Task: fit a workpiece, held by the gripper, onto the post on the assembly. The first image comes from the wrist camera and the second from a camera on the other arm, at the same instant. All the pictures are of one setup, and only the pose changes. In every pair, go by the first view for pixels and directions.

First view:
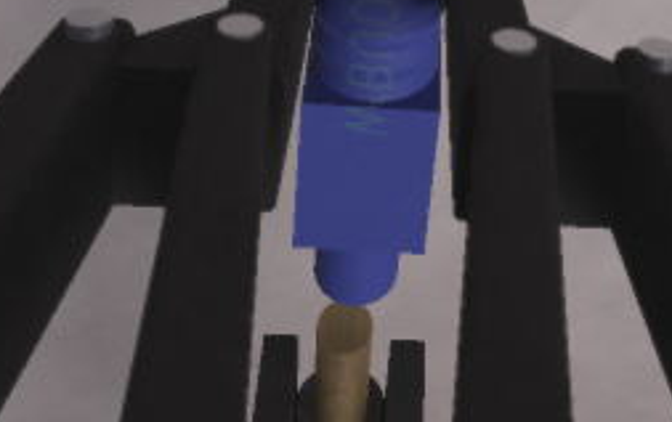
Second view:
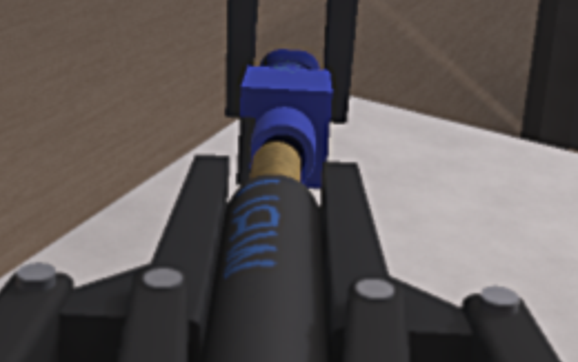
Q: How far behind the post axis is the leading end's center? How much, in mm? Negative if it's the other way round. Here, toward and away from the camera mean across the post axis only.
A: 2.4
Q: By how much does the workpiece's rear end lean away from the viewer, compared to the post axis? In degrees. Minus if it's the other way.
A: 7
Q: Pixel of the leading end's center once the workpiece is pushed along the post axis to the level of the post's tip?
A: (353, 311)

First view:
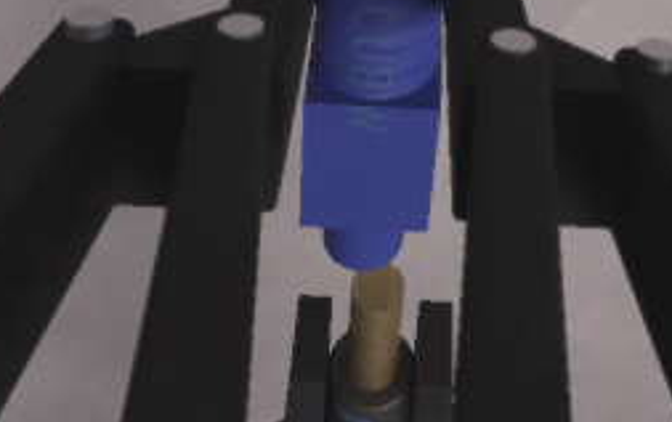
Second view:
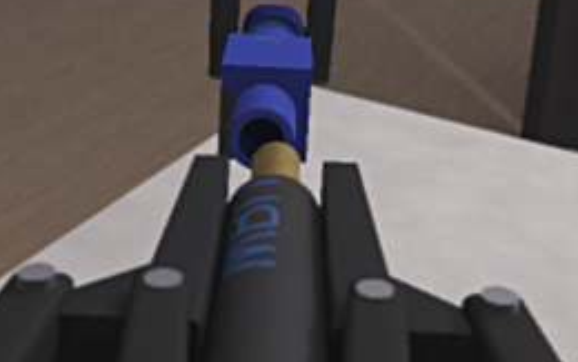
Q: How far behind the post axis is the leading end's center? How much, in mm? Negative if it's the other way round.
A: 0.0
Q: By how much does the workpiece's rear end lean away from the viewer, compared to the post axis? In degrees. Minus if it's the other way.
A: 0
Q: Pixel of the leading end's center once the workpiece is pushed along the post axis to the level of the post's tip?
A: (359, 284)

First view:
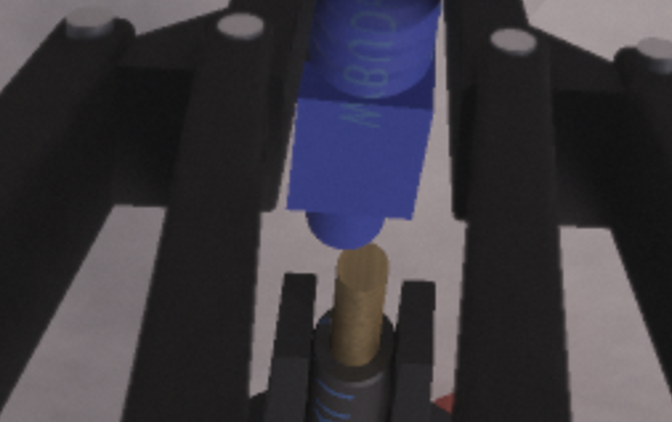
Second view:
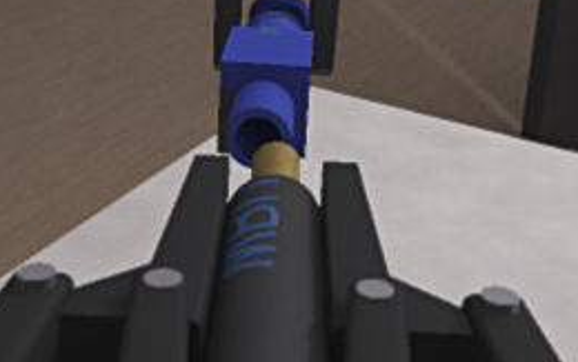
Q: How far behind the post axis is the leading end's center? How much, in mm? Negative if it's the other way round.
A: 0.1
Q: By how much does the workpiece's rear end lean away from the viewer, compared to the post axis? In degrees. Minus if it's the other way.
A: -2
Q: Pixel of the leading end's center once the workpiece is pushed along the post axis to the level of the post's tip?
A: (340, 263)

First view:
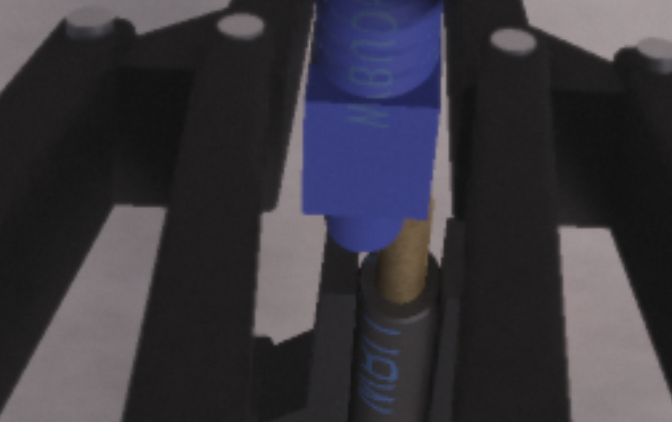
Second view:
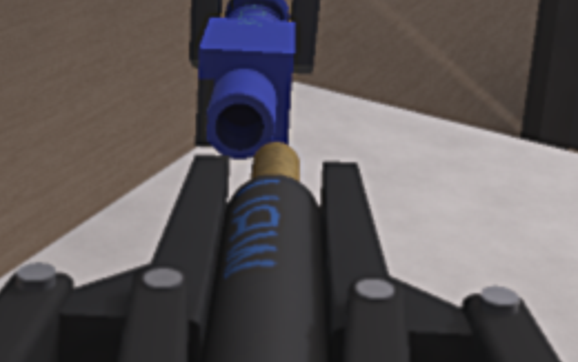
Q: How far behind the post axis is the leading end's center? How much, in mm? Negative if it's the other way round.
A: -5.6
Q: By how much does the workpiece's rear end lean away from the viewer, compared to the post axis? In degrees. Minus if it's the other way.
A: 0
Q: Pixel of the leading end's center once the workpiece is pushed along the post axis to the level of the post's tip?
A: (363, 231)
